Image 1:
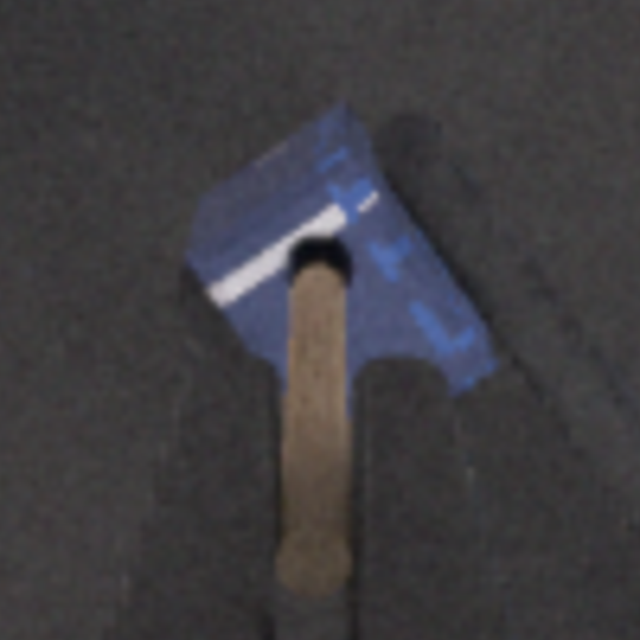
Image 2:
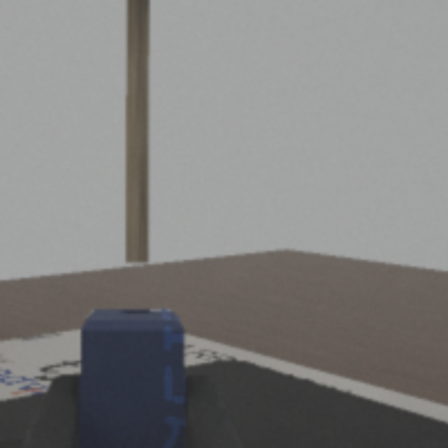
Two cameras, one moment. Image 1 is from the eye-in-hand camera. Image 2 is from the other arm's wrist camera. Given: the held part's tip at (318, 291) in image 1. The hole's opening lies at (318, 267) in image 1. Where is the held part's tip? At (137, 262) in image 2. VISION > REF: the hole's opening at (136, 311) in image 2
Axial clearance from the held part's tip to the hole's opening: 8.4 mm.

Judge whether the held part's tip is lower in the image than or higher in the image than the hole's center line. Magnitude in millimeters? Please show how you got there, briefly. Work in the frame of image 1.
Tip at (318, 291), hole at (318, 267)
Gap along the axis ≈ 8.4 mm
Pushed straight in, it lands at (318, 267)
Its miss has a component of 0.0 px toward the top of the picture
Scale that way ≈ 11.95 px/mm
Offset = 0.0 / 11.95 = 0.0 mm
Final answer: 0.0 mm
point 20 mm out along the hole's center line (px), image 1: (317, 326)
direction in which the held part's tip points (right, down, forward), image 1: [0.01, -0.03, 1.00]
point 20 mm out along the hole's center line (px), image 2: (137, 196)
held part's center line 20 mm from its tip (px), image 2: (137, 148)
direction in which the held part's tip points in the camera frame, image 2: [0.00, 1.00, -0.09]
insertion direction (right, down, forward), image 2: [0.00, 1.00, -0.09]
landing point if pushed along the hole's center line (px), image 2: (136, 311)
